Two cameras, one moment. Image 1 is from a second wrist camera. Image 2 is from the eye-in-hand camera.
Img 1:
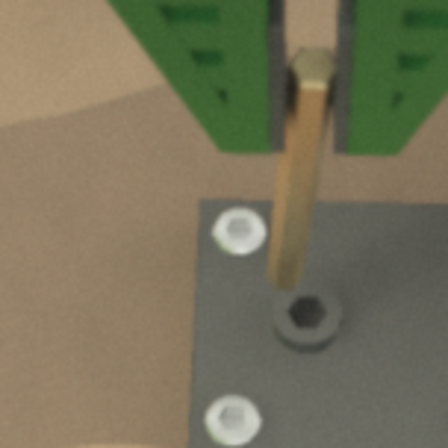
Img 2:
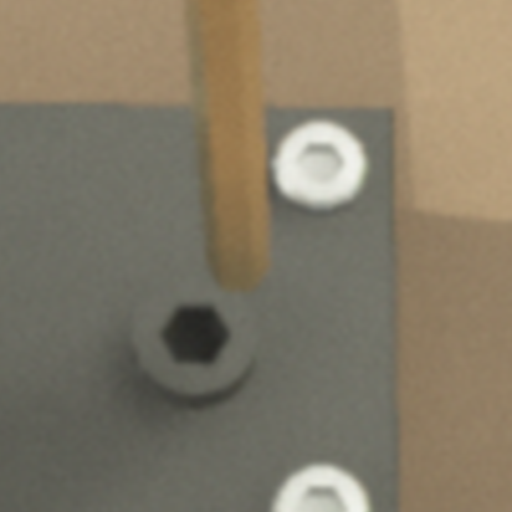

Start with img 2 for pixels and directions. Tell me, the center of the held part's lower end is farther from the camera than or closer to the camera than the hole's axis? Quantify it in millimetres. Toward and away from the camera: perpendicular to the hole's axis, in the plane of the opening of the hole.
Farther, 0.6 mm

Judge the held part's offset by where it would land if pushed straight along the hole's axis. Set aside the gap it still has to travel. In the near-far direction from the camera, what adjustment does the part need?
Move it nearer the camera.

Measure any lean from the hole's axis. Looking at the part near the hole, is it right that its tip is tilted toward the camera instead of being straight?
Yes

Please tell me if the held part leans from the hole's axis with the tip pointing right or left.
Right

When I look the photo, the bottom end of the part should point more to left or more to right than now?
left

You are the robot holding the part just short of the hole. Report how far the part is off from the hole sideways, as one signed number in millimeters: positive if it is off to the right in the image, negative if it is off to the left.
+2.7 mm

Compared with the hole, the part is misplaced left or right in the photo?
Right

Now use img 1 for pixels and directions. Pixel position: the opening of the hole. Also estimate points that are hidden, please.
(307, 312)

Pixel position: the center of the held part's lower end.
(284, 276)

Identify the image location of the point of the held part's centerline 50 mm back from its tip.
(308, 103)

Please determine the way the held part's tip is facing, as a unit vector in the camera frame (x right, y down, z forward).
[-0.08, 0.28, 0.96]

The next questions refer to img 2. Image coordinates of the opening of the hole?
(195, 334)

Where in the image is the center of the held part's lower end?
(238, 267)

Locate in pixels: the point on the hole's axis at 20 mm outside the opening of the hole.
(197, 227)

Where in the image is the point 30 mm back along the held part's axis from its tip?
(222, 13)

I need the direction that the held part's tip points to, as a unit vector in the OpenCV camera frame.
[0.02, 0.52, 0.86]

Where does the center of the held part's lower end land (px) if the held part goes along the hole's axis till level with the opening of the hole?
(235, 327)

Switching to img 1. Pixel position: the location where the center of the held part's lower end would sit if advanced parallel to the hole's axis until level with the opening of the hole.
(284, 315)
